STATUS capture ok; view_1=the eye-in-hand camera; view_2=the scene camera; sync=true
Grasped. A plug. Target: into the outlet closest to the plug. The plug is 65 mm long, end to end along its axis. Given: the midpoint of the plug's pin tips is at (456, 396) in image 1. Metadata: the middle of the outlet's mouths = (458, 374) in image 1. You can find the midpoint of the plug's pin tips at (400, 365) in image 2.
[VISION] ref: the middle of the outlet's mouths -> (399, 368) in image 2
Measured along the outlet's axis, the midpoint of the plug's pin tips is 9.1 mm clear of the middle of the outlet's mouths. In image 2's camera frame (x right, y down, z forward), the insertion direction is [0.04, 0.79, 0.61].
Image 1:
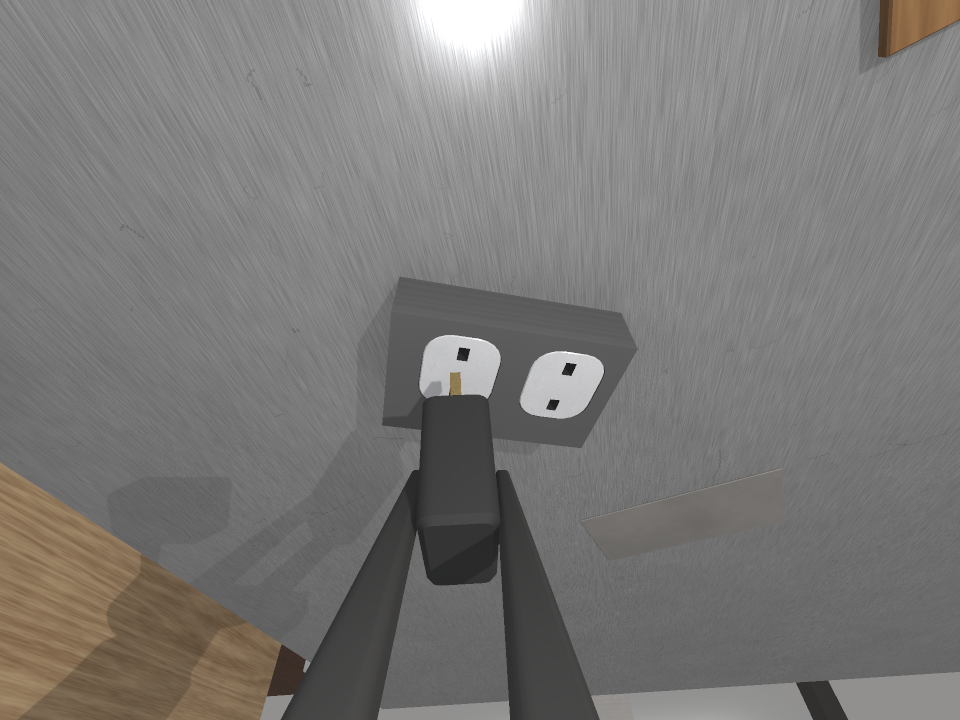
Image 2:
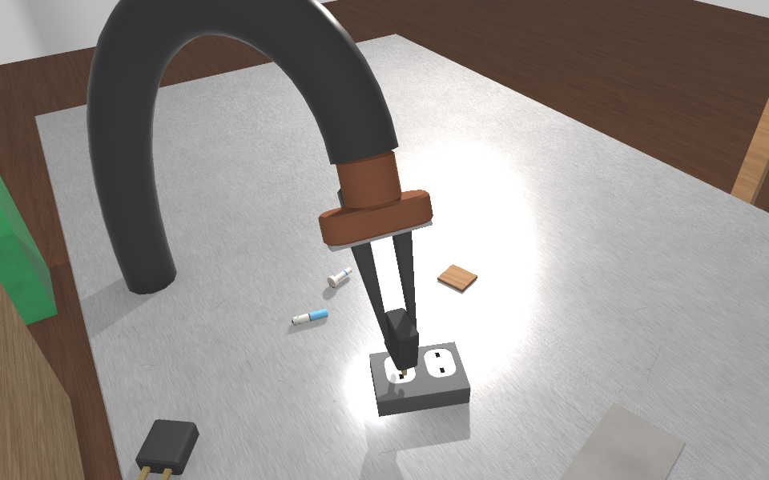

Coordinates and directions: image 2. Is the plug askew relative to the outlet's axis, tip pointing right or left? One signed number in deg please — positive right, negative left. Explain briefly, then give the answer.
Tip at (400, 365)
50 mm back along its center line: (401, 333)
If it were straight, that would be at (399, 333)
The difference has a component of 2.1 px right
At about 0.98 px/mm, that's 2.1 / 0.98 = 2.1 mm
Its tail end leans asin(2.1 / 50) = 2° that way, so its tip points left
Answer: -2

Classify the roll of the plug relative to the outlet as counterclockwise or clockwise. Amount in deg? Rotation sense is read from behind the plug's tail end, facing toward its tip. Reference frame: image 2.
11° counterclockwise

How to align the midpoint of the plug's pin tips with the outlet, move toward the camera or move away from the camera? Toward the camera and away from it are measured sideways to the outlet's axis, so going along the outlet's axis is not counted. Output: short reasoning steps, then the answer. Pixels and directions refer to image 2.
Image 2: tip at (400, 365), outlet at (399, 368)
Image 1: tip at (456, 396), outlet at (458, 374)
Let g be the gap along the axis, d the offset away from image 2's camera, and s the offset to the right in image 2
s ≈ 0.6 mm
In image 2 it looks 2.7 mm out along the axis: 0.64 g + 0.77 d = 2.7
In image 1 it looks 9.2 mm out along the axis: 0.68 g - 0.7 d + 0.22 s = 9.2
Solving: g = 9.1 mm, d = -4.1 mm
Answer: Away
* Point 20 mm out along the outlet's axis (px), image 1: (457, 409)
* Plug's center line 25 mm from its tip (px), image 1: (457, 446)
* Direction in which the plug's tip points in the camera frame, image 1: [-0.06, -0.67, 0.74]
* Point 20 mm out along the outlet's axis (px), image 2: (399, 356)
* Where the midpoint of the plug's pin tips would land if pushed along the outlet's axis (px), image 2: (400, 371)
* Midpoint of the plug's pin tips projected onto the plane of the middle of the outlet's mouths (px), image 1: (457, 381)
